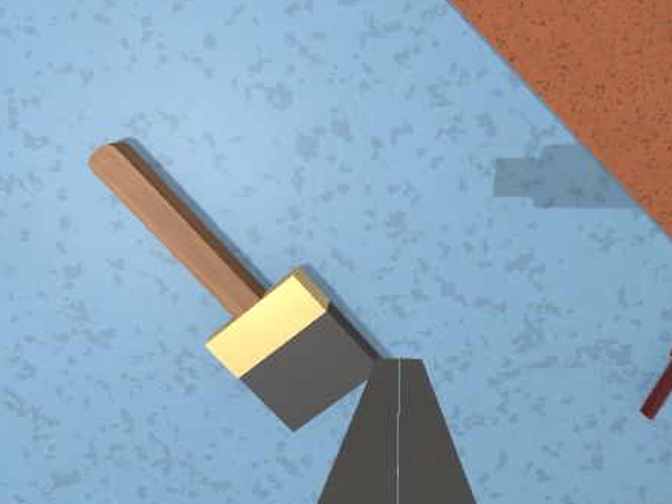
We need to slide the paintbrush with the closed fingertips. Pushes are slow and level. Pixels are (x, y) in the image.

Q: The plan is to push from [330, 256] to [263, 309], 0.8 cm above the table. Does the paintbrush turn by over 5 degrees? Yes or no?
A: No
